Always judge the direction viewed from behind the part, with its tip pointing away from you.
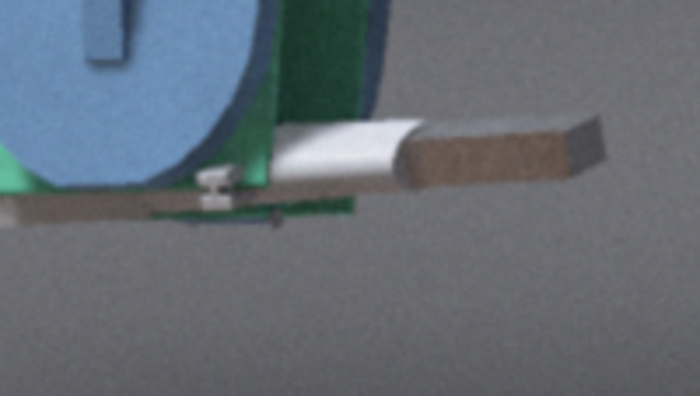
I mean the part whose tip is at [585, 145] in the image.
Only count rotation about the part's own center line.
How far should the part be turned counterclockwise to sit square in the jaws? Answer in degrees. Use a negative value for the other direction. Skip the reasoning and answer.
25
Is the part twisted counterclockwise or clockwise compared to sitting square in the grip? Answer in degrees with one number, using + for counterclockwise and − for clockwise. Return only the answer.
-25
